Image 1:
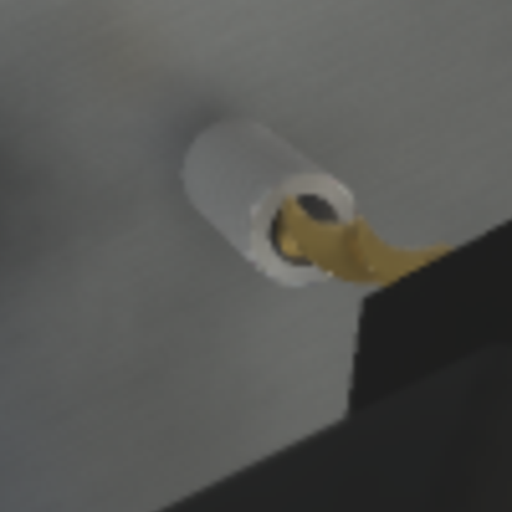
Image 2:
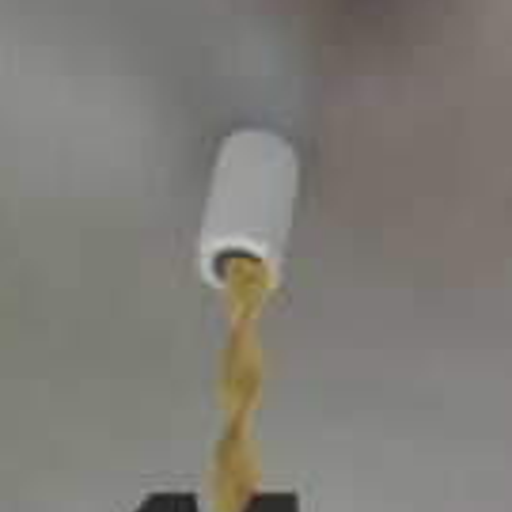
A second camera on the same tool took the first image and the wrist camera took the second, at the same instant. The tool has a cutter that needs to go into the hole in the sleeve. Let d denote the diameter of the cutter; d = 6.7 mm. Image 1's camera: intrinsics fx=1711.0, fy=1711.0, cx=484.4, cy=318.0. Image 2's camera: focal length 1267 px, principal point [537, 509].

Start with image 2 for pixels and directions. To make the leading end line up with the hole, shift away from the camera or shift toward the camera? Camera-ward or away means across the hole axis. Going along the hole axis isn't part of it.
Away

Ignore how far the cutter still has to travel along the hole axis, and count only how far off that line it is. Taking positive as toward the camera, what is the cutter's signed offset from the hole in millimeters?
+1.4 mm

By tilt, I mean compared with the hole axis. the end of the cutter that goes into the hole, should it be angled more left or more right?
right

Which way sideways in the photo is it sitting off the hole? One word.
right

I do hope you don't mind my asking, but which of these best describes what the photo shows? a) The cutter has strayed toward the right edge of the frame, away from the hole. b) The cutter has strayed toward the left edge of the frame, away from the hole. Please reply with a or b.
a

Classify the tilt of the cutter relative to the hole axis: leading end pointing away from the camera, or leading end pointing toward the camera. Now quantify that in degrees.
Toward, 8°

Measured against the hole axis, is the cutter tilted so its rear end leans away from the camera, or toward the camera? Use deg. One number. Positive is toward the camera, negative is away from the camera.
-8

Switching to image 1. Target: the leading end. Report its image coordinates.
[290, 226]

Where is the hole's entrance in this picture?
[305, 230]

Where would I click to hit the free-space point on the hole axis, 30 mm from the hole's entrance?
[415, 324]

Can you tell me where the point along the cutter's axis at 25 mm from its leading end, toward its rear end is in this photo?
[400, 265]

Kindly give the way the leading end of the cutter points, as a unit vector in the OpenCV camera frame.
[-0.51, -0.19, 0.84]

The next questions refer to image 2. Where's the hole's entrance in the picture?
[238, 268]

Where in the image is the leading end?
[249, 266]

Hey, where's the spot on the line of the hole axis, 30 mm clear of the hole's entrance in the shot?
[208, 421]

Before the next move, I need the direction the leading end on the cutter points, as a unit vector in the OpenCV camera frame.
[-0.05, -0.89, 0.45]

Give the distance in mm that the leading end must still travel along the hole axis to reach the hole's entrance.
0.6 mm

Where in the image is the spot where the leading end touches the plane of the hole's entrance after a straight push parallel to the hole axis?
[249, 263]

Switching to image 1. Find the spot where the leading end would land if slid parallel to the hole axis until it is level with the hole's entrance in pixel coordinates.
[289, 224]

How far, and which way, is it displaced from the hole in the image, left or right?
1.8 mm left
